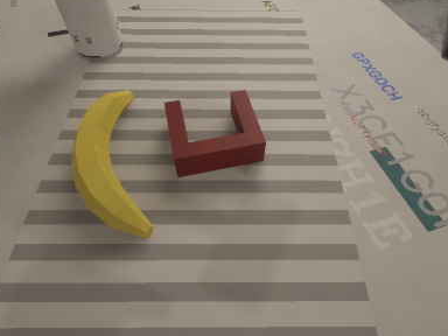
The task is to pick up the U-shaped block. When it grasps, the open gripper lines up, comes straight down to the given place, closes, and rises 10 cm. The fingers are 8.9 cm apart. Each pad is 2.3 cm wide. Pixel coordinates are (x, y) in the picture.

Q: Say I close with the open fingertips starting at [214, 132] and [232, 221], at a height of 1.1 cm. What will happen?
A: It's held firmly, and lifts cleanly.
